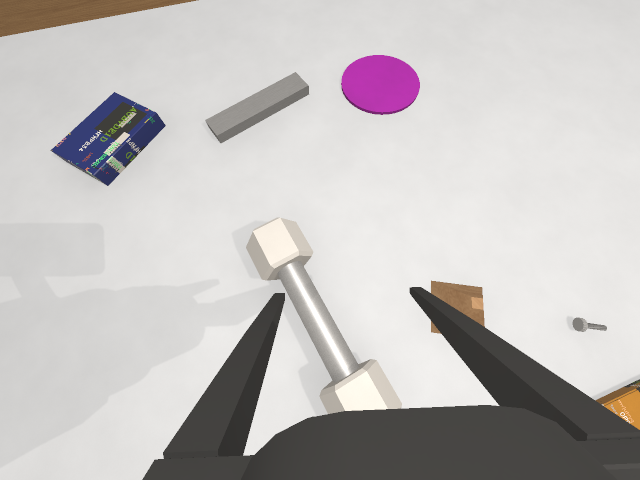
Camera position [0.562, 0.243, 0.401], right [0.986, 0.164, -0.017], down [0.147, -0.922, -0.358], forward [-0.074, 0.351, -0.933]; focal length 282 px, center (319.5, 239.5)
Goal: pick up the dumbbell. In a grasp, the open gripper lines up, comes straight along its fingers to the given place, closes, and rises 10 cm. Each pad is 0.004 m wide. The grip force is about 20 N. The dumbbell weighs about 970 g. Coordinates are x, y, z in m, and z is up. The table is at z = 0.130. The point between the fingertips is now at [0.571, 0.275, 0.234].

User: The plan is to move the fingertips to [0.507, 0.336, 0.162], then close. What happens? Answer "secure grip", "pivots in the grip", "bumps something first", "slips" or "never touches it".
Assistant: slips

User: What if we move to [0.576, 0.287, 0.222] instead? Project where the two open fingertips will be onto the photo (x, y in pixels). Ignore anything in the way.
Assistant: [299, 281] and [414, 276]

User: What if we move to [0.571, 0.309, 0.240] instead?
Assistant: [295, 238] and [415, 233]

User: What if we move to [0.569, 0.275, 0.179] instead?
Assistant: [292, 307] and [388, 303]

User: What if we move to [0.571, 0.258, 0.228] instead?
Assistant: [280, 325] and [405, 319]
